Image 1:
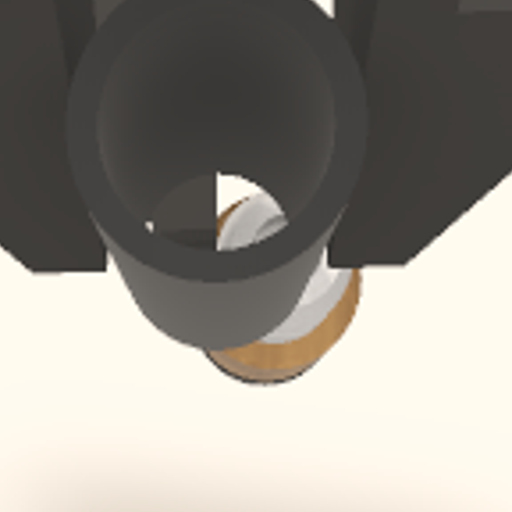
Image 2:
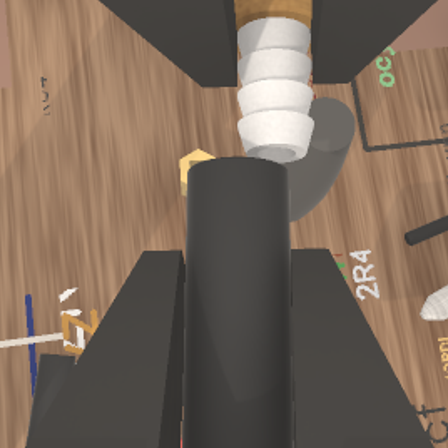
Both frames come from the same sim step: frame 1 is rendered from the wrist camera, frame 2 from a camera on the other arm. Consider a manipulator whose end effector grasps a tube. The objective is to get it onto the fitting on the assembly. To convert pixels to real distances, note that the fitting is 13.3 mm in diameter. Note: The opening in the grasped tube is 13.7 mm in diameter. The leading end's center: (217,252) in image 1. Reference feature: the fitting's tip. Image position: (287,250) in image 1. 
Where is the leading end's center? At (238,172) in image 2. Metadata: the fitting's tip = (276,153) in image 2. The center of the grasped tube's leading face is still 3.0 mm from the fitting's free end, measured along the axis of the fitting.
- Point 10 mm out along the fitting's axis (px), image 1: (293,233)
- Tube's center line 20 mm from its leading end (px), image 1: (216,212)
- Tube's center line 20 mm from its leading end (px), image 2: (238,289)
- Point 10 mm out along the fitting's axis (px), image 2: (277,210)
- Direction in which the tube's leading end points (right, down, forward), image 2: [0.00, -0.98, 0.21]
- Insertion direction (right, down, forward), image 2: [-0.01, -0.98, 0.21]
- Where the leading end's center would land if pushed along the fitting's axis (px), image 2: (238,155)
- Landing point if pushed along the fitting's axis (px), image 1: (216,257)
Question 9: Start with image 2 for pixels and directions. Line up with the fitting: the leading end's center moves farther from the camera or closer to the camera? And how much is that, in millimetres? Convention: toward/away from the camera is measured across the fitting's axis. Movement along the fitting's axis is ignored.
0.7 mm closer
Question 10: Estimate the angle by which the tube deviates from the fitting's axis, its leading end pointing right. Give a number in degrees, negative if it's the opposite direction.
0
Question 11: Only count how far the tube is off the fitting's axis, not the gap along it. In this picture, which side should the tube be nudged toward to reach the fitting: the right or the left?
It should be nudged toward the right.
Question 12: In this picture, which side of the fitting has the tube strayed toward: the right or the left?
It has strayed toward the left.
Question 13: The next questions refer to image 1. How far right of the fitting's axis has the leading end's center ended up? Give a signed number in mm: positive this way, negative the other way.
-6.5
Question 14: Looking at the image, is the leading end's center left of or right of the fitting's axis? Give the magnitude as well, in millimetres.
6.5 mm left
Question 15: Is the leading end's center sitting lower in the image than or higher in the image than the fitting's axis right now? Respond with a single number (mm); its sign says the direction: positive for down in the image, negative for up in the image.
0.6
